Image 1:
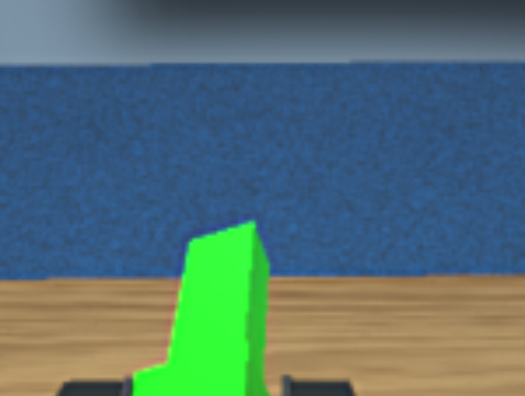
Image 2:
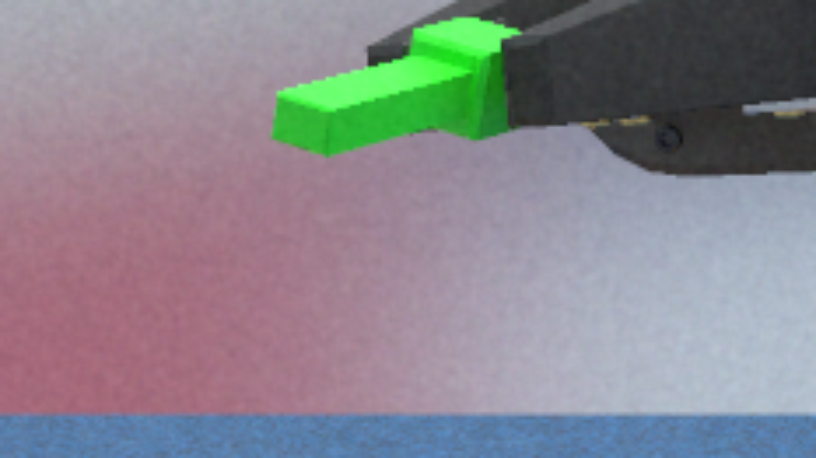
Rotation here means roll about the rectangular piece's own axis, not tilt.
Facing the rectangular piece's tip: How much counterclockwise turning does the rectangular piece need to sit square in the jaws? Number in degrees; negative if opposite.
+18
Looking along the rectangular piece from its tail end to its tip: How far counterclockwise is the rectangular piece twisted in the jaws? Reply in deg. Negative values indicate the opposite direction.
+18
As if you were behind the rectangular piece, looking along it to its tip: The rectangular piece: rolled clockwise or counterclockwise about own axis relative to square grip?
Counterclockwise
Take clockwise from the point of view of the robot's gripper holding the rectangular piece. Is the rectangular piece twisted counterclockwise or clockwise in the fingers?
Counterclockwise
